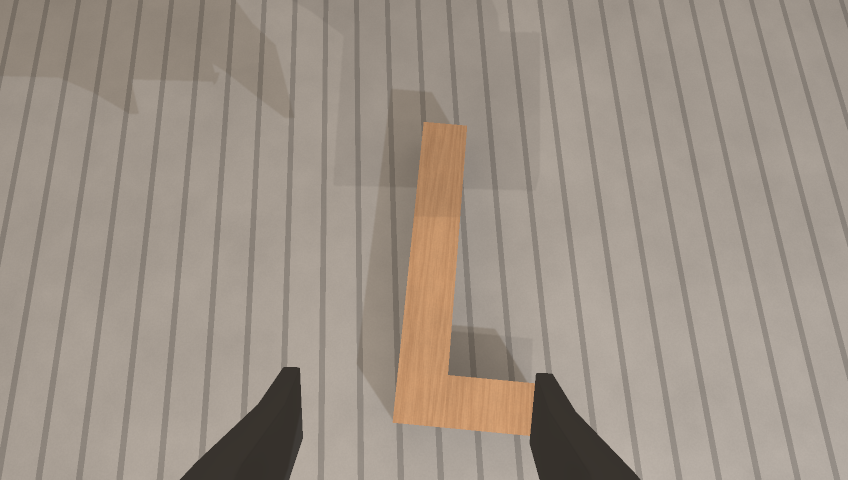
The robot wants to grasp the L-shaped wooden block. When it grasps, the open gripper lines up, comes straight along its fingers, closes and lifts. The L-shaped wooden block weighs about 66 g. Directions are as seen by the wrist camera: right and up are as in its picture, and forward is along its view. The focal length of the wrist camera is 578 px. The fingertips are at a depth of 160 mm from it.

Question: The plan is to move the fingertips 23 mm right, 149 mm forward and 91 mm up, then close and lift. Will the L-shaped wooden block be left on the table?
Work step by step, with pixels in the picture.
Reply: Open fingertips: (403, 153) and (522, 156)
Their height above the table: 16 mm
Way in: clear.
The fingers overlap it by 19 mm from their tips.
Width at the pads: 27 mm
Once gripped, the pads press on it head-on.
Weight: about 66 g
Center of mass: (444, 296)
The pads can hold that.
Answer: No

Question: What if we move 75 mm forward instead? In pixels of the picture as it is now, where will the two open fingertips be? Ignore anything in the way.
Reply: (340, 351) and (497, 355)

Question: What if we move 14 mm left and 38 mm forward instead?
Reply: (283, 372) and (470, 376)

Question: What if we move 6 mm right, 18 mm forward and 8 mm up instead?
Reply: (332, 361) and (539, 366)

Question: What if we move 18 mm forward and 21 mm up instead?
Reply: (313, 319) and (521, 324)

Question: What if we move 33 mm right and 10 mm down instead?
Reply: (419, 439) and (650, 444)
